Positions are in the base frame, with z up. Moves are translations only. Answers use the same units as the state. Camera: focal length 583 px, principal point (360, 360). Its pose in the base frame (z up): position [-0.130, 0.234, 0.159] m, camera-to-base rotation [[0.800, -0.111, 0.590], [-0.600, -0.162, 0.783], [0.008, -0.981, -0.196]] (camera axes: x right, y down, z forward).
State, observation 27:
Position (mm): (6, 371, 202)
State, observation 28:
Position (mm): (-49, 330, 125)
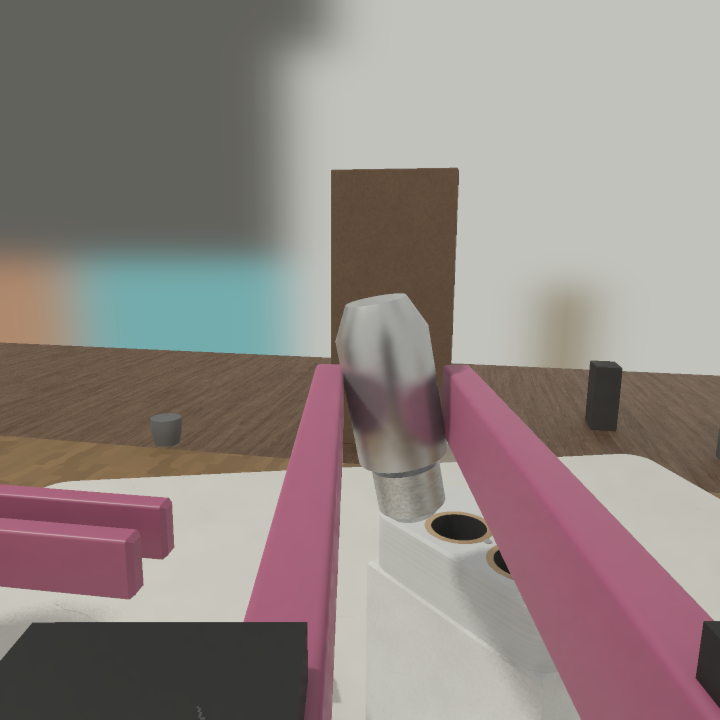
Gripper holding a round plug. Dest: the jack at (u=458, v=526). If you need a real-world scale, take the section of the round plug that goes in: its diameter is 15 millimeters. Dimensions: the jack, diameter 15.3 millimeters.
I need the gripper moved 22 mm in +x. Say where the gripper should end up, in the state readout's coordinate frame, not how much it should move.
(-27, 330, 125)
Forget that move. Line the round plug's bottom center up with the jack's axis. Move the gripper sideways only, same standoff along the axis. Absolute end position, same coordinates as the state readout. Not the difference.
(-20, 343, 125)
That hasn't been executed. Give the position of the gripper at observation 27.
(6, 371, 202)
